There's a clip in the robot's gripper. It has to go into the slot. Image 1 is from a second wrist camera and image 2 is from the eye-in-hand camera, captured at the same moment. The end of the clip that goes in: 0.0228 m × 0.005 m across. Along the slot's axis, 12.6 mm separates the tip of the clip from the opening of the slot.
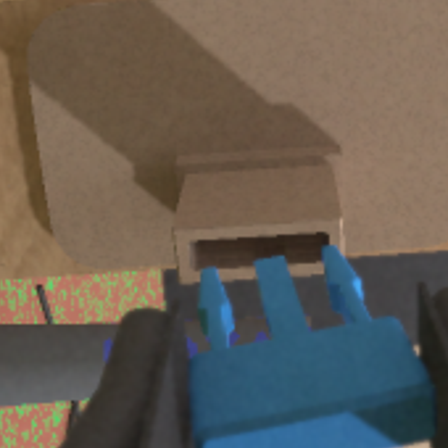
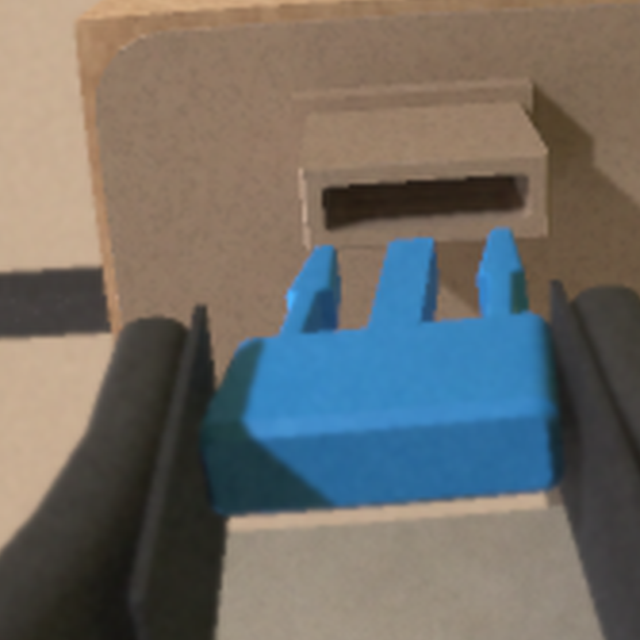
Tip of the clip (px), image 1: (270, 271)
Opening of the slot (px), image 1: (259, 251)
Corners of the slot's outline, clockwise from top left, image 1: (186, 241), (329, 231), (330, 261), (190, 271)
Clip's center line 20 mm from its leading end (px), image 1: (289, 335)
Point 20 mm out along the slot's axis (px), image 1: (257, 308)
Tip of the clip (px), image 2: (414, 259)
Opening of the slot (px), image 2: (426, 203)
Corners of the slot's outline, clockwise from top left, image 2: (321, 186), (529, 173), (530, 219), (324, 233)
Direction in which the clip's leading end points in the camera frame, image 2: [-0.02, -0.31, 0.95]
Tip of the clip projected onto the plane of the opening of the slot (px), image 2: (409, 223)
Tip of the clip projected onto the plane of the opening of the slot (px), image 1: (270, 238)
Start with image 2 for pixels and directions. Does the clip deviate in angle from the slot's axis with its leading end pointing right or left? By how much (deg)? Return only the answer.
7° right
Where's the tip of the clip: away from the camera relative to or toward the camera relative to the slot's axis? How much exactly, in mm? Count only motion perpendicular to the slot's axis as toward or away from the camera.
1.9 mm away
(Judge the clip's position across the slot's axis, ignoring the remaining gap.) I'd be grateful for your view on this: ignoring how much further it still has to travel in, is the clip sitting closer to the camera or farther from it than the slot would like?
farther
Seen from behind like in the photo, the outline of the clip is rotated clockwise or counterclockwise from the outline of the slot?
counterclockwise
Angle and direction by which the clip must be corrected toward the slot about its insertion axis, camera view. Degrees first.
4° clockwise
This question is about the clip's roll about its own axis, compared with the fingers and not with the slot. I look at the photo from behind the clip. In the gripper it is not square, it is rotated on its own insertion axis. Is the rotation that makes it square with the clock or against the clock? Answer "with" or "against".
with
